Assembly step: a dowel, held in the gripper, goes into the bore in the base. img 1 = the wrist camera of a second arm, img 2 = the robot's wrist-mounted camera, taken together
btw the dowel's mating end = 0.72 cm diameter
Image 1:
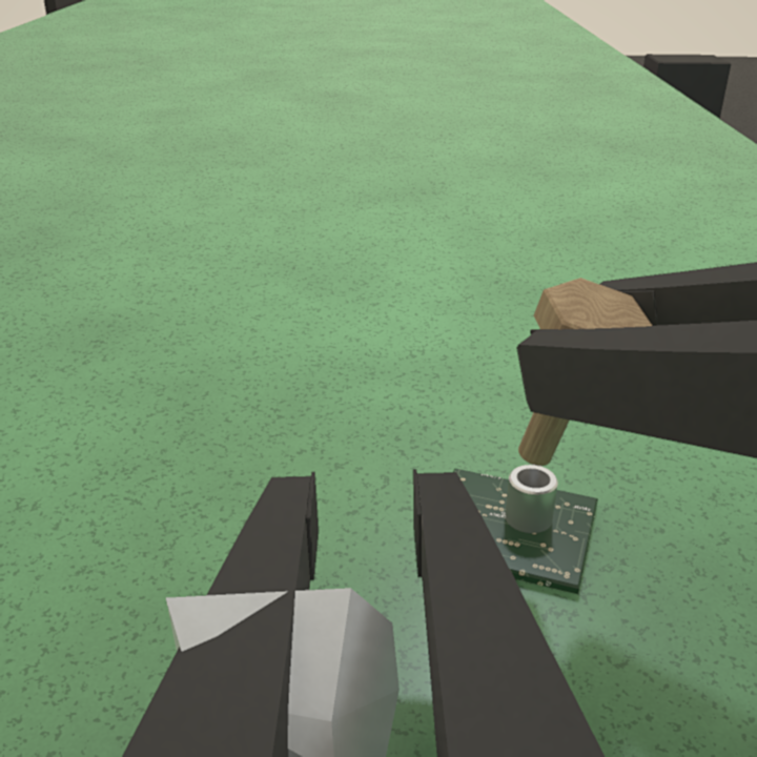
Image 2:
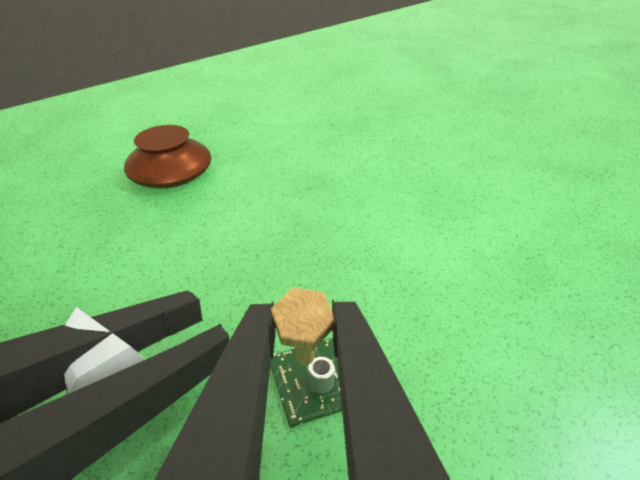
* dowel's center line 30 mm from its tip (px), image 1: (585, 340)
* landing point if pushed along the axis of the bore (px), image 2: (306, 372)

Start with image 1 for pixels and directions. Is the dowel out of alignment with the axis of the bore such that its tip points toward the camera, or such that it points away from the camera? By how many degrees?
away, 6°

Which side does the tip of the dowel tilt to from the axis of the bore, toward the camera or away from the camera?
away
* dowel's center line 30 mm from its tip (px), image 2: (303, 323)
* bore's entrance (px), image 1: (533, 478)

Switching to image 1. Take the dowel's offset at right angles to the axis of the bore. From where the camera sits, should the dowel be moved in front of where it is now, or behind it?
behind

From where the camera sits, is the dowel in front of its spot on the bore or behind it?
in front
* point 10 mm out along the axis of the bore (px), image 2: (321, 352)
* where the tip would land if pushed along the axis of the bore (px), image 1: (529, 495)
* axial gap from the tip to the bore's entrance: 11.0 mm
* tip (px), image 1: (534, 453)

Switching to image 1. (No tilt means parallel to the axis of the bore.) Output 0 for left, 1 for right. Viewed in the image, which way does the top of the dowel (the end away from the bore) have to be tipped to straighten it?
0

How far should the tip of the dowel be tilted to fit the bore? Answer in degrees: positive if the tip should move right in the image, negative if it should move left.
+13°

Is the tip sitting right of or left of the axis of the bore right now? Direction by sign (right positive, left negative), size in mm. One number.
-0.4

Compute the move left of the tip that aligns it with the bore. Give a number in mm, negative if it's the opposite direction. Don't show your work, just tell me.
-0.4
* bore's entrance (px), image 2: (321, 367)
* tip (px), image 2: (305, 356)

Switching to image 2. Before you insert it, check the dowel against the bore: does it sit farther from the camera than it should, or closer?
Closer

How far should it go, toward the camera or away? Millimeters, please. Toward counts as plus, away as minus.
-2.3 mm
